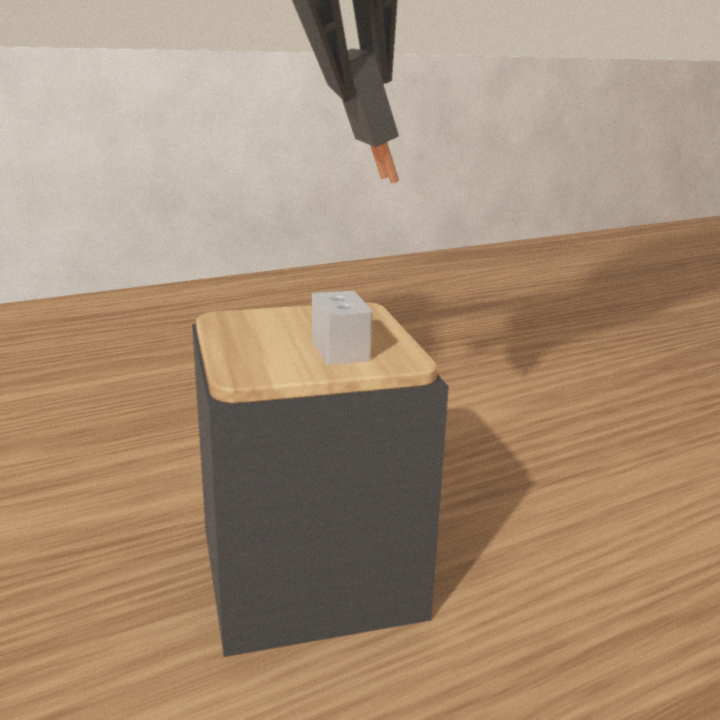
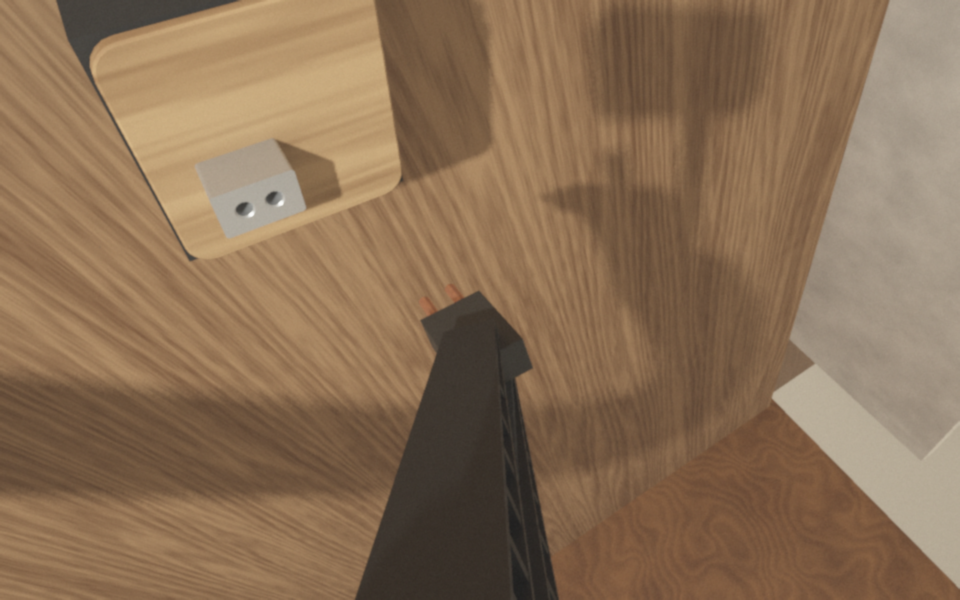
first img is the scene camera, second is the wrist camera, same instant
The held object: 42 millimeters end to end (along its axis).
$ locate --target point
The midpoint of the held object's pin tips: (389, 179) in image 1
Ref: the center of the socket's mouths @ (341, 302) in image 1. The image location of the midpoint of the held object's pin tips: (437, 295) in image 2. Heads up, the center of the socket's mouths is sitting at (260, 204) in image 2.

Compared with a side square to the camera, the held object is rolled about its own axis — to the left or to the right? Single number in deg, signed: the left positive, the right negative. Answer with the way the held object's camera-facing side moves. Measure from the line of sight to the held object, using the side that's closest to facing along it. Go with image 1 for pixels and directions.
-20
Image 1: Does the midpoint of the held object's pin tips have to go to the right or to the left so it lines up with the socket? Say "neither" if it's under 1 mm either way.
Left
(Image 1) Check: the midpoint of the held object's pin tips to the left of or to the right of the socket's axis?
Right
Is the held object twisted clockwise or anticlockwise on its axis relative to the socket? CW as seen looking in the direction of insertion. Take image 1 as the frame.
Anticlockwise
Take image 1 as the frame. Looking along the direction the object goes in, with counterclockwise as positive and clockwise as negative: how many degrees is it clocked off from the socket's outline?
7°
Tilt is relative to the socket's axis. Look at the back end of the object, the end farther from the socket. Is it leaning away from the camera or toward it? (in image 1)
Toward it
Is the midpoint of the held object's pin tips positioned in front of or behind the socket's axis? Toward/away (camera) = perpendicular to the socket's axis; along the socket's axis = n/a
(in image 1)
Behind
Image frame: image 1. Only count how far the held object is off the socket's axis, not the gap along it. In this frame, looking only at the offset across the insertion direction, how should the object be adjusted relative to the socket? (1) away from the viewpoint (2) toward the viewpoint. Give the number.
2
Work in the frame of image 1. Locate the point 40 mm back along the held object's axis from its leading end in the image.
(352, 61)
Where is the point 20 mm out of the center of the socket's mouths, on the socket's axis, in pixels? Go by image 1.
(342, 238)
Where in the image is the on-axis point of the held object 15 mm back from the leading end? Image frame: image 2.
(455, 318)
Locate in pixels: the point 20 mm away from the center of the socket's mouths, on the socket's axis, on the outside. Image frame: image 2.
(284, 252)
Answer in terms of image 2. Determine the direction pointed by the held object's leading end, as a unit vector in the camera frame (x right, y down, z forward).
[-0.36, -0.41, 0.84]
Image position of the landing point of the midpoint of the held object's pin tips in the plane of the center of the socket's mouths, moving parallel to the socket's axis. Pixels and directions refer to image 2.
(390, 227)
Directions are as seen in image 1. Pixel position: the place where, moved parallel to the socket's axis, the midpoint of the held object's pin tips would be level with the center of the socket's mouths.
(386, 269)
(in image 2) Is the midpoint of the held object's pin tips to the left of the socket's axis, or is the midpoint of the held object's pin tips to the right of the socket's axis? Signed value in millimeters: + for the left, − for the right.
-28
